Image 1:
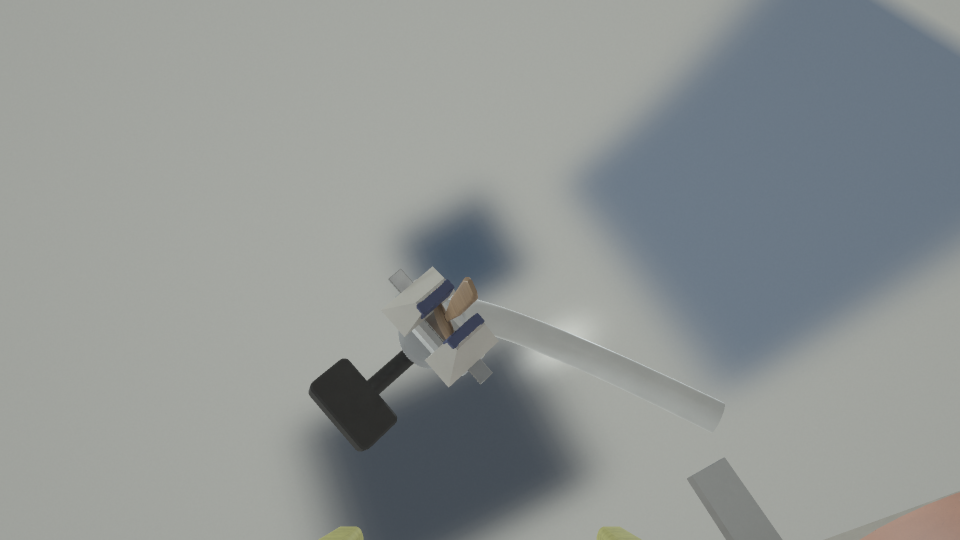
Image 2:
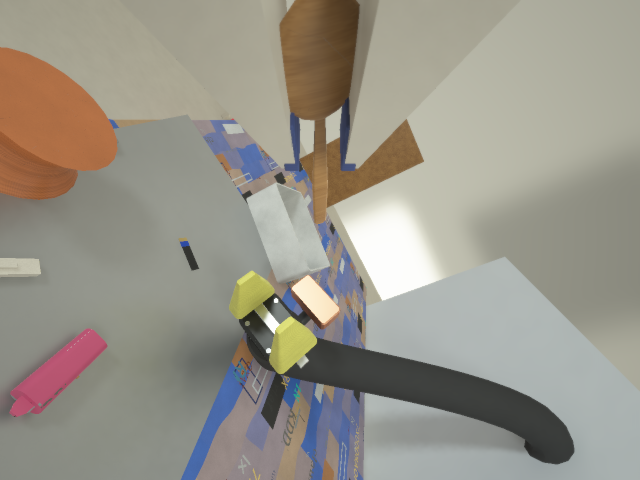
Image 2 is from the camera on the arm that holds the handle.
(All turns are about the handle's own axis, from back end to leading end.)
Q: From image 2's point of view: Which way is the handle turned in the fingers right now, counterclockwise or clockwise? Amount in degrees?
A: Counterclockwise, 18 deg

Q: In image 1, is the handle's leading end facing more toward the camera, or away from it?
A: Toward

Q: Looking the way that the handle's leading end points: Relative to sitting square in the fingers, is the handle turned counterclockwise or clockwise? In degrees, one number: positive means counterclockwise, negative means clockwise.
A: 18

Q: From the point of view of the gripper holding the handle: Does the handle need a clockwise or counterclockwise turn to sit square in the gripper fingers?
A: Clockwise
